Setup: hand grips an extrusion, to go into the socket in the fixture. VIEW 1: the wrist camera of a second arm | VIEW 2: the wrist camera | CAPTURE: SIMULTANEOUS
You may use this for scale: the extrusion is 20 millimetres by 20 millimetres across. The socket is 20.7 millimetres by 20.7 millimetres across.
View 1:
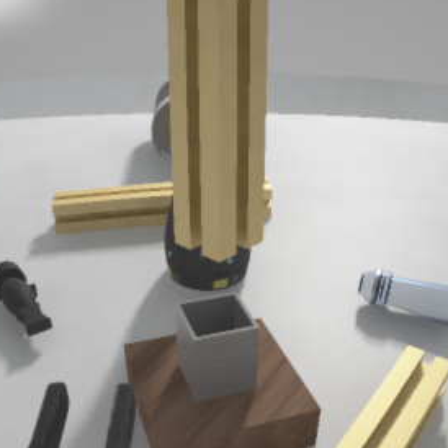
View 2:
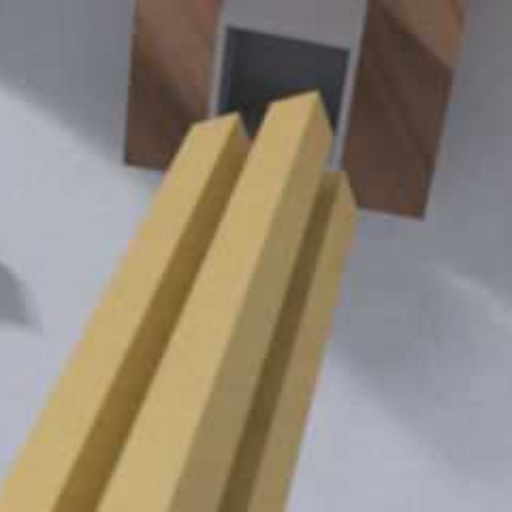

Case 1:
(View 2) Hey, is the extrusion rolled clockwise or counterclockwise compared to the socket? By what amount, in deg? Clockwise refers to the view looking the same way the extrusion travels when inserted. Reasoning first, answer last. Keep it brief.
Across its tip, its midline runs from [216, 185] to [338, 153]
Matched to the socket, that would run from [212, 156] to [341, 182]
So it's rolled about 27° counterclockwise
Final answer: counterclockwise, 27 deg
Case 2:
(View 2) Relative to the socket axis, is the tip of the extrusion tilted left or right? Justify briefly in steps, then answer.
Tip at [277, 169]
50 mm back along its center line: [220, 320]
If it were straight, that would be at [236, 325]
The difference has a component of 17.6 px left
At about 8.01 px/mm, that's 17.6 / 8.01 = 2.2 mm
Its tail end leans asin(2.2 / 50) = 3° that way, so its tip points right
Final answer: right
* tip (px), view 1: [218, 242]
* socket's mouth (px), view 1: [216, 314]
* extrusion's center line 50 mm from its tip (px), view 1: [217, 88]
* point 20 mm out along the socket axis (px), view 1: [216, 265]
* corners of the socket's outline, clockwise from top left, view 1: [179, 304], [234, 294], [254, 325], [196, 337]
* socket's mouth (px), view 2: [280, 97]
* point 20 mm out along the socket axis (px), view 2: [267, 142]
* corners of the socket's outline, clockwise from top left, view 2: [226, 25], [350, 49], [331, 166], [212, 143]
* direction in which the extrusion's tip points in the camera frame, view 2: [0.07, -0.58, 0.81]
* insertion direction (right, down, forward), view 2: [0.03, -0.59, 0.81]
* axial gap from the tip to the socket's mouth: 30.1 mm
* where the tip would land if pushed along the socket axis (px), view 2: [295, 99]
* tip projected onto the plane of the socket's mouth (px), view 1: [218, 318]
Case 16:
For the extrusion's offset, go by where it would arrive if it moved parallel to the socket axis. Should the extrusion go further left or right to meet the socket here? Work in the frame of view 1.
left
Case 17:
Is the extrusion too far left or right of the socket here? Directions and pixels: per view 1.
right
